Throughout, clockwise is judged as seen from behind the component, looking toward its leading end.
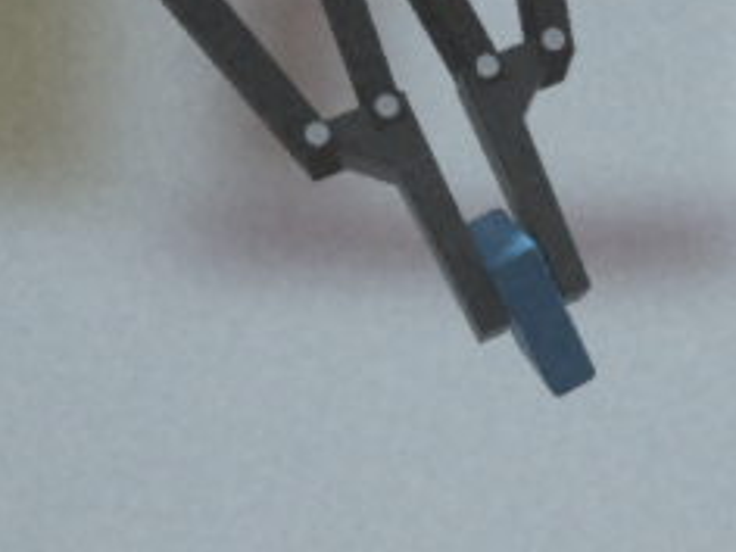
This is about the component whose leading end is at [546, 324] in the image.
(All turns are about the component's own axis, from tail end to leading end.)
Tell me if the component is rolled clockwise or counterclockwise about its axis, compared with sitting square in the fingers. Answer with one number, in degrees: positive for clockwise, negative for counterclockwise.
6

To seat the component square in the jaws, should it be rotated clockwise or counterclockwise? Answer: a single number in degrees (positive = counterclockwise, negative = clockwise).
6
